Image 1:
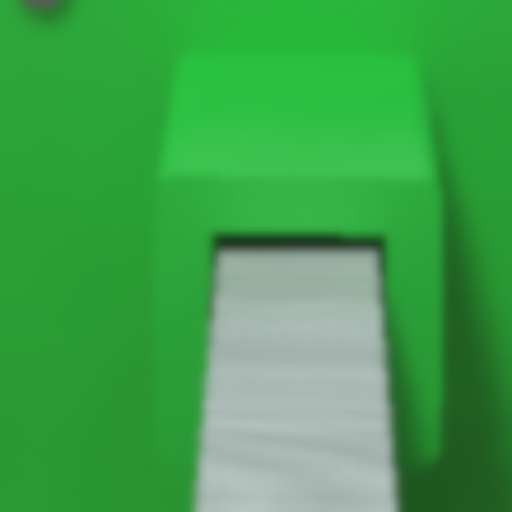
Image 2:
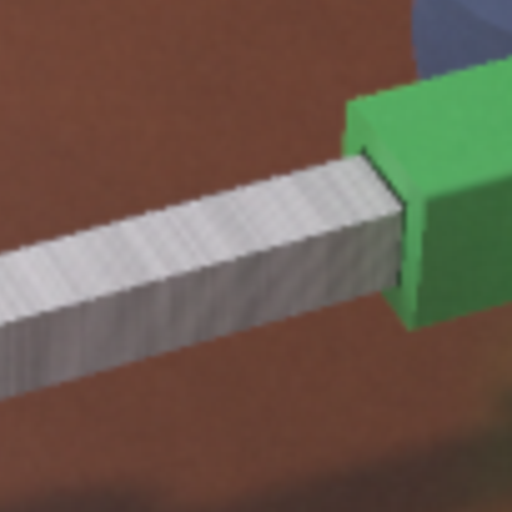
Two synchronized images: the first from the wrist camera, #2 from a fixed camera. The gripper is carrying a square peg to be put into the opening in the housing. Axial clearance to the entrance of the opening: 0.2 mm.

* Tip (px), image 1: (297, 330)
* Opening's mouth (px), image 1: (297, 320)
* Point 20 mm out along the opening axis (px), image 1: (296, 439)
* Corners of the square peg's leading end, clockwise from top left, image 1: (219, 250), (376, 252), (375, 410), (217, 407)
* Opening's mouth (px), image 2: (380, 216)
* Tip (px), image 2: (378, 220)
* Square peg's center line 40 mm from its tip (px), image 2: (55, 311)
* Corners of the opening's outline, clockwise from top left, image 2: (360, 143), (408, 204), (400, 289), (353, 227)
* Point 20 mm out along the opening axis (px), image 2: (220, 260)
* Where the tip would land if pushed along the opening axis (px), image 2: (380, 220)
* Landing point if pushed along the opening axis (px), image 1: (297, 329)
